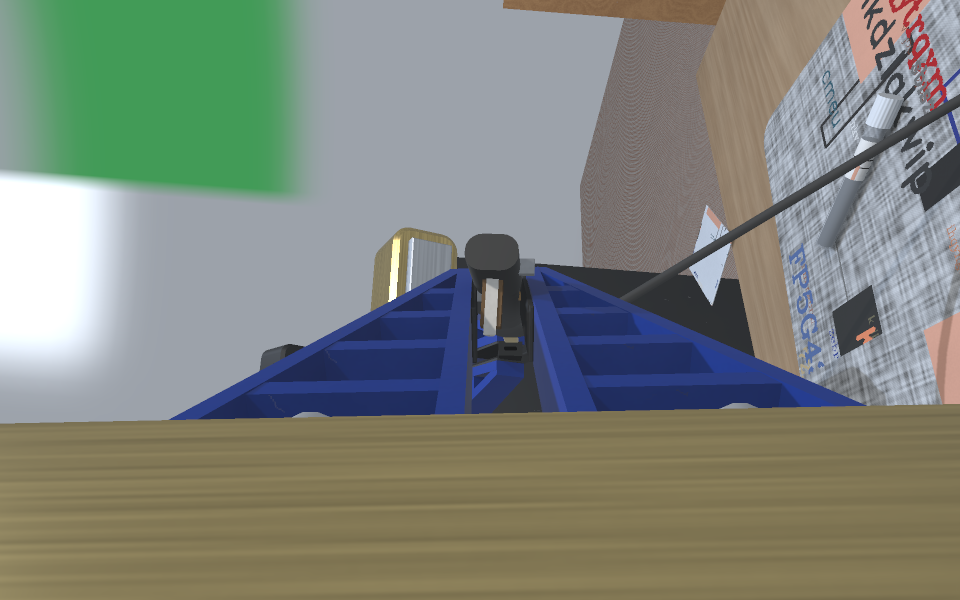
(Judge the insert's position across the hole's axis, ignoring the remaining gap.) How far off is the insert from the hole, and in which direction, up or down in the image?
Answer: 3.3 mm down

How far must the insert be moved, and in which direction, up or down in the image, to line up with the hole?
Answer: 3.3 mm up

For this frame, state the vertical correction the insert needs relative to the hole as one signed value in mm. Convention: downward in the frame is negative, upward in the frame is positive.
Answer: +3.3 mm

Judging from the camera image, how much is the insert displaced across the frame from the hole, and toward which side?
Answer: 0.7 mm toward the left

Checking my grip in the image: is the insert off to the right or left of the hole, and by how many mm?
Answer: Left, 0.7 mm

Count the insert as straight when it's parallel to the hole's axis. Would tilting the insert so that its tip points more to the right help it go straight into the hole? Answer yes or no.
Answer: no
